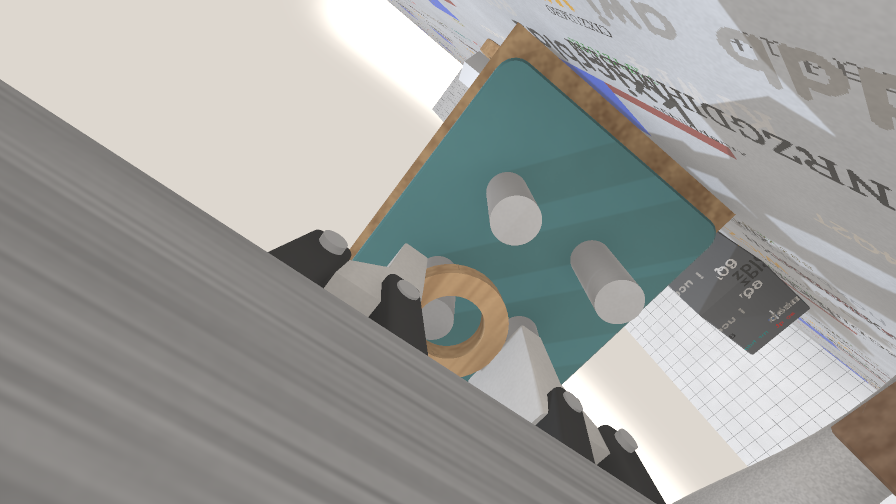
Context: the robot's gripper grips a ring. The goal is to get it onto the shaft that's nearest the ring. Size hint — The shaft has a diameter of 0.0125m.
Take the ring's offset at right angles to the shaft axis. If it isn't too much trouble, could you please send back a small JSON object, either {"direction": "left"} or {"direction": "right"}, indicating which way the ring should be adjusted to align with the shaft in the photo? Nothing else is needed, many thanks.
{"direction": "left"}
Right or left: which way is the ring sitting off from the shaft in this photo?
right
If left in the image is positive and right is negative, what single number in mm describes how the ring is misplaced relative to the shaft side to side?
-4.5 mm
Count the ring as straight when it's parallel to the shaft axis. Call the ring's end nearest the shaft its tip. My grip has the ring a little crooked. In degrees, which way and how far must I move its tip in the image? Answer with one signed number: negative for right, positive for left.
-7°
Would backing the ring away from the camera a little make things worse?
No
